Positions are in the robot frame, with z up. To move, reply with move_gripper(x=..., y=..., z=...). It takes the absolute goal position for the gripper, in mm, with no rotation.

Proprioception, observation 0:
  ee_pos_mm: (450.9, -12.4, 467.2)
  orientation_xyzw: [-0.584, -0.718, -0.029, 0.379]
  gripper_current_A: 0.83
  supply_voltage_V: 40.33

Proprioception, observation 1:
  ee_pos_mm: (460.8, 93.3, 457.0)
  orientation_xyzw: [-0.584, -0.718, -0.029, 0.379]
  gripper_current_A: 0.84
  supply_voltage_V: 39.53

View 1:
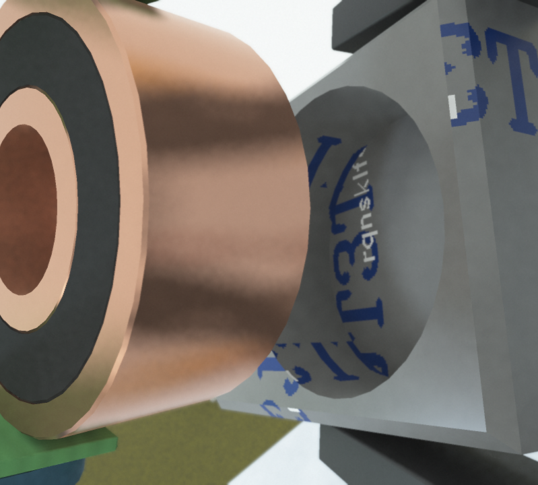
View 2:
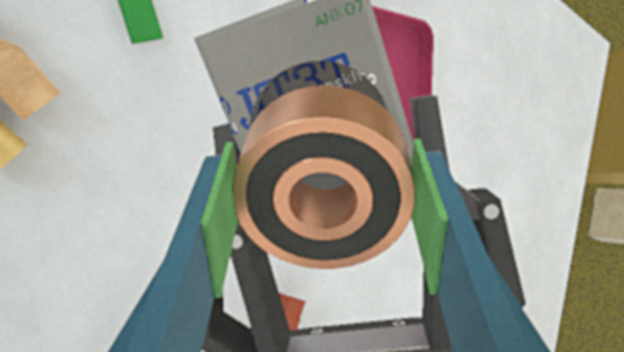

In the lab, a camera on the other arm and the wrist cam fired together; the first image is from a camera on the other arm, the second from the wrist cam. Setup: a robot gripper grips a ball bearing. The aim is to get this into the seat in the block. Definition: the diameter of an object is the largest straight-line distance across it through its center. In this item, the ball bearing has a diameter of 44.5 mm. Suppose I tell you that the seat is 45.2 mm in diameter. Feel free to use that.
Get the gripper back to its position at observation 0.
move_gripper(x=450.9, y=-12.4, z=467.2)

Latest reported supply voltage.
39.53 V
